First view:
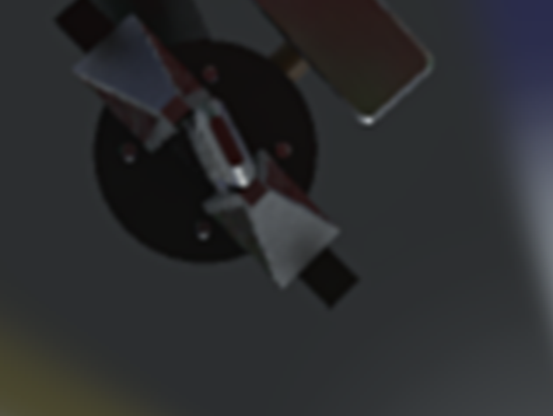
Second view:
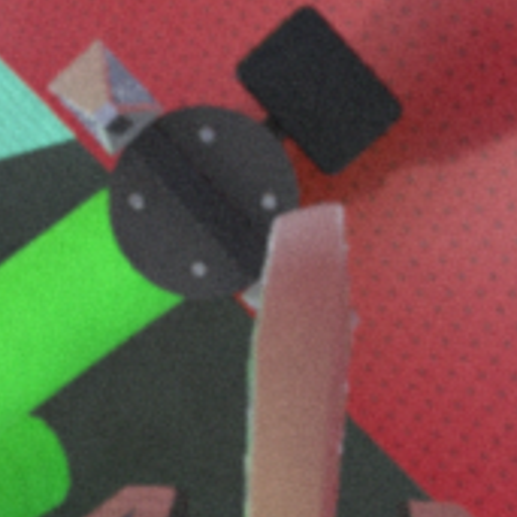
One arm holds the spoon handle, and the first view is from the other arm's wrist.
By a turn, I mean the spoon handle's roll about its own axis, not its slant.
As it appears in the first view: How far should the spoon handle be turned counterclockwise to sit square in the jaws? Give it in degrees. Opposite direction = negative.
17
